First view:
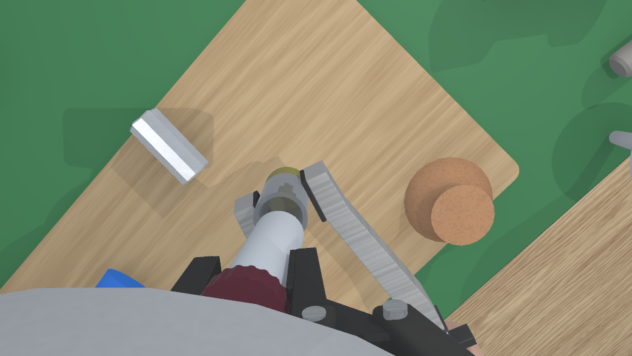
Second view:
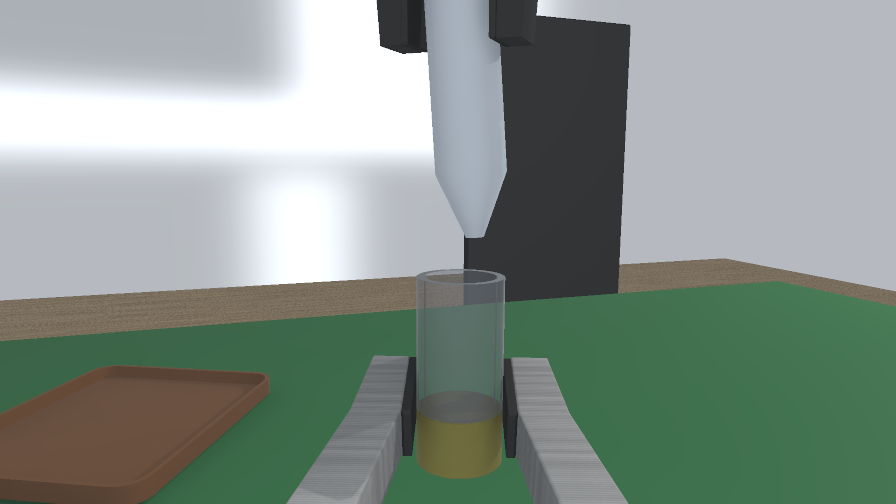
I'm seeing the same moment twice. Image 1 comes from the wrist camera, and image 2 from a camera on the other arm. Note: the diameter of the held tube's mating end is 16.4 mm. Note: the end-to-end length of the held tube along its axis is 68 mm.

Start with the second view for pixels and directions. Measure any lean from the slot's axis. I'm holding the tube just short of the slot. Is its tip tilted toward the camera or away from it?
Toward the camera.

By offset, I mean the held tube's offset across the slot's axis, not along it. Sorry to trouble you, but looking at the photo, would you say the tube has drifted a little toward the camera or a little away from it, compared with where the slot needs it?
away

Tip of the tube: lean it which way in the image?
Left

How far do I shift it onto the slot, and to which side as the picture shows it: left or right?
3.1 mm to the left

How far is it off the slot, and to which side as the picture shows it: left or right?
3.1 mm to the right
